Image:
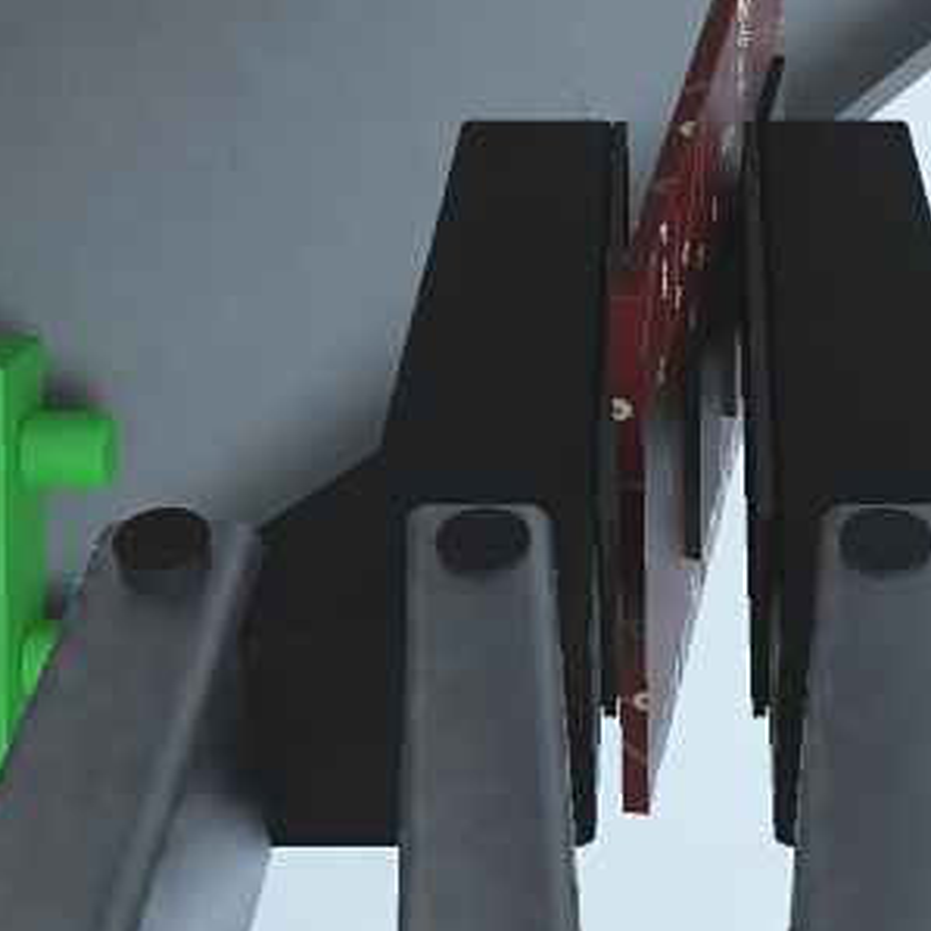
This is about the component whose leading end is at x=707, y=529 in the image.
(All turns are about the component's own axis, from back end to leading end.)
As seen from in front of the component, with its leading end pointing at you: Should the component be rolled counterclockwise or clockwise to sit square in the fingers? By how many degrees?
10° clockwise
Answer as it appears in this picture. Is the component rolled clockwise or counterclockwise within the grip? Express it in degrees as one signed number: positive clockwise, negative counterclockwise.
10
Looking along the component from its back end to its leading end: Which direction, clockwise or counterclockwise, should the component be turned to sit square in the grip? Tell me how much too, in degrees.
10° counterclockwise
